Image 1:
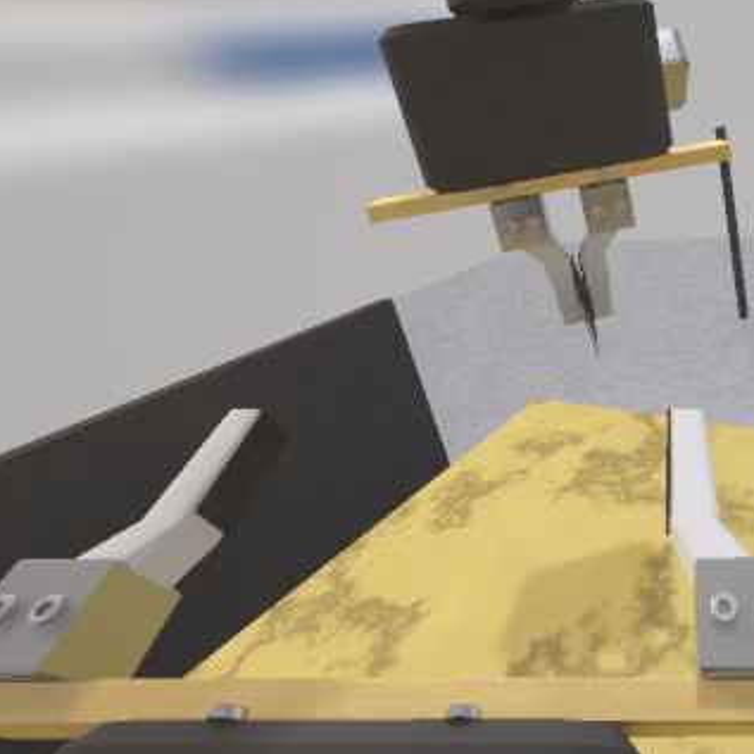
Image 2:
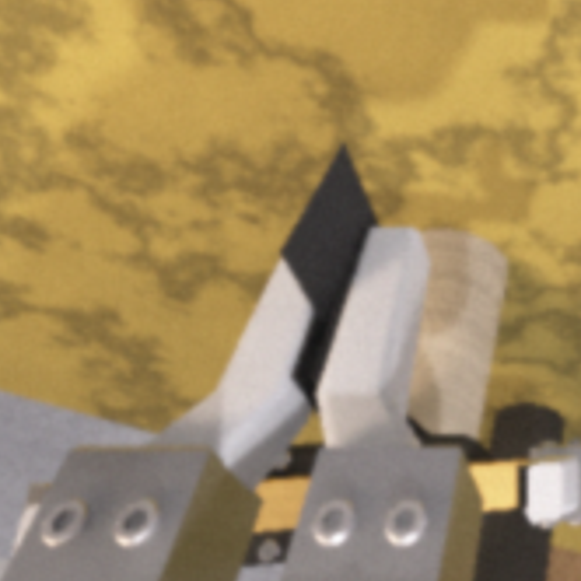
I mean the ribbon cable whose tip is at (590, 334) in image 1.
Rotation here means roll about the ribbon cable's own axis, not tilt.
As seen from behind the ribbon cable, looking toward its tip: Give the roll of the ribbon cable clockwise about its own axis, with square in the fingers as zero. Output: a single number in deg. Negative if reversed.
7.9
